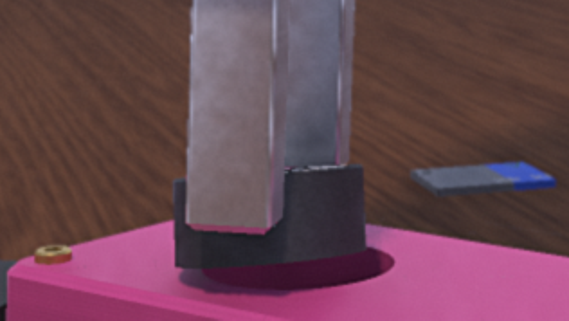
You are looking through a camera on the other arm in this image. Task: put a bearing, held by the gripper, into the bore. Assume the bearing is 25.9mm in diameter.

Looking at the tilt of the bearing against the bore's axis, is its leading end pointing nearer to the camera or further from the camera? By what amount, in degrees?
nearer, 10°
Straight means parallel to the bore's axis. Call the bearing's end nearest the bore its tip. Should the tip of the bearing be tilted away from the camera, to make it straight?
Yes
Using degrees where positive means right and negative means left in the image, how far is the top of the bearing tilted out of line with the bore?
-3°
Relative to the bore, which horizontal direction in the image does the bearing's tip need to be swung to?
Left
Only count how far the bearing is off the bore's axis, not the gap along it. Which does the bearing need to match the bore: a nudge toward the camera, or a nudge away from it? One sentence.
It needs a nudge away from the camera.
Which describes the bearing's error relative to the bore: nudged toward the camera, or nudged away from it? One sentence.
It's nudged toward the camera.
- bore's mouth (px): (299, 264)
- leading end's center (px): (271, 257)
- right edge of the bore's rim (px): (394, 261)
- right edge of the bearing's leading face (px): (366, 248)
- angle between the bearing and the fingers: 13°
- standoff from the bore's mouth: 0.0025 m
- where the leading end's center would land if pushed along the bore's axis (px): (271, 275)
